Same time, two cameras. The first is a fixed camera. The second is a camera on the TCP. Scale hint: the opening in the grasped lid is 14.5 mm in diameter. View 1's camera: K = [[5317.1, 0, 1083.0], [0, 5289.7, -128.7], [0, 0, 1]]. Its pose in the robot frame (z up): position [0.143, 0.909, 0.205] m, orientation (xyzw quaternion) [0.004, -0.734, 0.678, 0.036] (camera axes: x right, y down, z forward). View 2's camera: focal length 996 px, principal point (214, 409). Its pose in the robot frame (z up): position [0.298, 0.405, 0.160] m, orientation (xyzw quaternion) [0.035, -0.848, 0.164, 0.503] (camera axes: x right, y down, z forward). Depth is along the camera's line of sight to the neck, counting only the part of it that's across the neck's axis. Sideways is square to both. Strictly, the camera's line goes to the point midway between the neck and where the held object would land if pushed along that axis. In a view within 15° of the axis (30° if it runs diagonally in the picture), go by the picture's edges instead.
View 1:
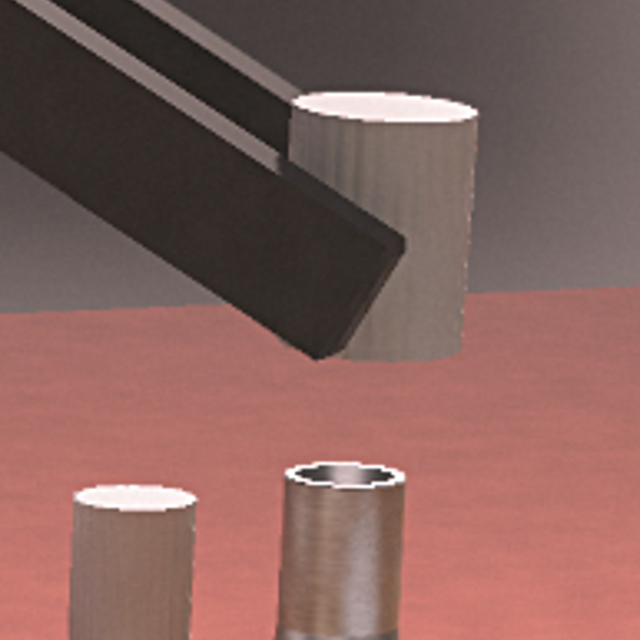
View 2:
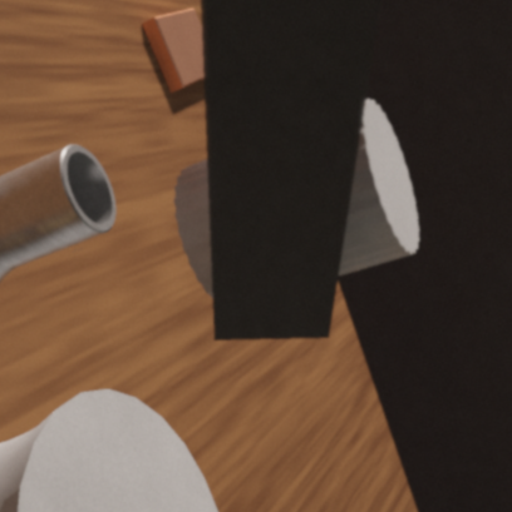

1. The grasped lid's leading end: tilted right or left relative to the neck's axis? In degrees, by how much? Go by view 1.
1 degree left

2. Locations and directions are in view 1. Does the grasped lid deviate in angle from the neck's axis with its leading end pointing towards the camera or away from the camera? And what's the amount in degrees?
1 degree away

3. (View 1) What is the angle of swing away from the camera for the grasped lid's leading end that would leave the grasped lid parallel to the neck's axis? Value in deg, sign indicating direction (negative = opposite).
-1

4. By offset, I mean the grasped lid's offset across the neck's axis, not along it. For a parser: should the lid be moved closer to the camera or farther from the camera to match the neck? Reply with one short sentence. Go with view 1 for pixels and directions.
It should be moved farther from the camera.

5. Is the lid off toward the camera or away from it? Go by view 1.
toward

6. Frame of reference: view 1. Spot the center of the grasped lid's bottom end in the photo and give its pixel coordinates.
(369, 343)

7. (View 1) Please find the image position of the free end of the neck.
(345, 474)

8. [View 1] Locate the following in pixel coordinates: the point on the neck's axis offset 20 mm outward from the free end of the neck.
(353, 296)

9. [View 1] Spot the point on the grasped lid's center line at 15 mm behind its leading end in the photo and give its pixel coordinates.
(378, 206)

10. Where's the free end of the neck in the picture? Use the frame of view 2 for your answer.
(90, 188)

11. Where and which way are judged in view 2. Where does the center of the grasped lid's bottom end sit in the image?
(211, 237)

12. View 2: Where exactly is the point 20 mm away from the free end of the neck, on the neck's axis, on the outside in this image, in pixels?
(208, 138)

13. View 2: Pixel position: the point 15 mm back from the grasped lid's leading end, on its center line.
(312, 203)

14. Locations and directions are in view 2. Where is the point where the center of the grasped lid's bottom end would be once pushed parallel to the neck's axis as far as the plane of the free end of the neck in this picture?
(108, 275)

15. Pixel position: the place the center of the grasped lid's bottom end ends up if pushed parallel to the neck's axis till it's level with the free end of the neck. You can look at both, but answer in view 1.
(361, 499)
